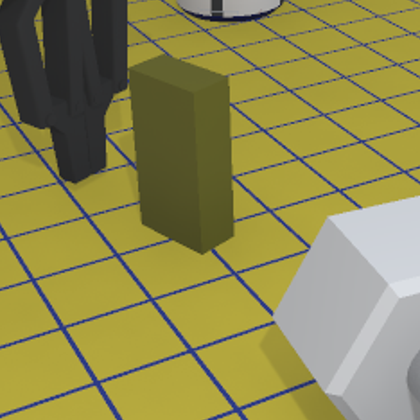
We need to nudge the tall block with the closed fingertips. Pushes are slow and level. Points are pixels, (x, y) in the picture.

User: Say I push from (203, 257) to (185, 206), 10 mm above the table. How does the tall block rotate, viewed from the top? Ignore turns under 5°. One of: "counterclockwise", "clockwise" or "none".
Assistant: counterclockwise
